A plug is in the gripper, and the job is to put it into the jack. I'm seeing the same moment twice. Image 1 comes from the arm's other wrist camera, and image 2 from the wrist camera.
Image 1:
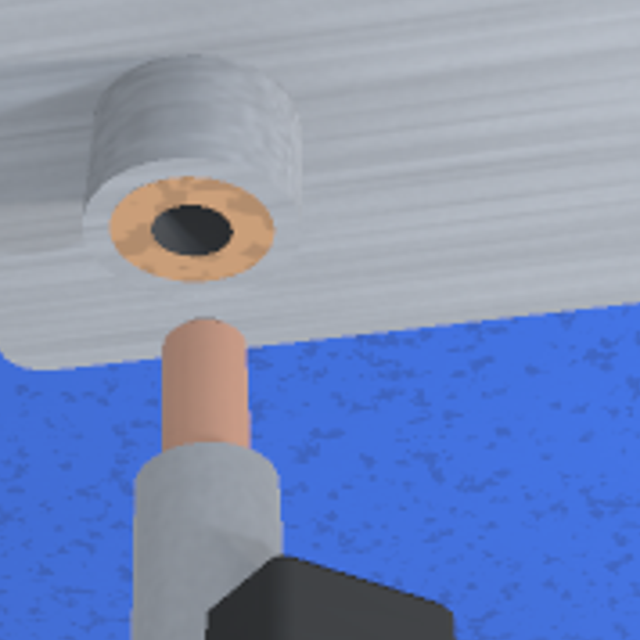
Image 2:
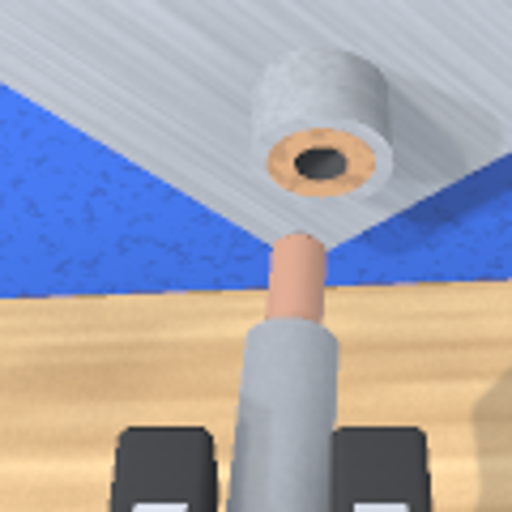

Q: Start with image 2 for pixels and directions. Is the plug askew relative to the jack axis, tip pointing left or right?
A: Right
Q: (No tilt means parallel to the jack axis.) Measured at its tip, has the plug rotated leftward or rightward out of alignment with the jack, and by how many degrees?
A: Rightward, 3.9°
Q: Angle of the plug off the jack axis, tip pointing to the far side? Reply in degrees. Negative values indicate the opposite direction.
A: 1.3
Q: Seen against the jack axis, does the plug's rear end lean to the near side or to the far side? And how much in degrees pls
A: Near side, 1.3°
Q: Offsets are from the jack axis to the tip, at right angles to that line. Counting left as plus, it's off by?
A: 2.3 mm
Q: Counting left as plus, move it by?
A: -2.3 mm
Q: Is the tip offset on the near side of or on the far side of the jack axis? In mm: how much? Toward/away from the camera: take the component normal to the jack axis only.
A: Near side, 0.1 mm
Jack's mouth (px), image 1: [192, 230]
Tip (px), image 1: [204, 336]
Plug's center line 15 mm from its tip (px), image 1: [208, 545]
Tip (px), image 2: [300, 244]
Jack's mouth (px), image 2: [321, 163]
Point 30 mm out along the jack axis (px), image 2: [326, 440]
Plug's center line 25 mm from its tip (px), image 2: [280, 496]
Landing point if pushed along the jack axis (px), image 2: [299, 163]
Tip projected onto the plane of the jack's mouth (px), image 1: [209, 213]
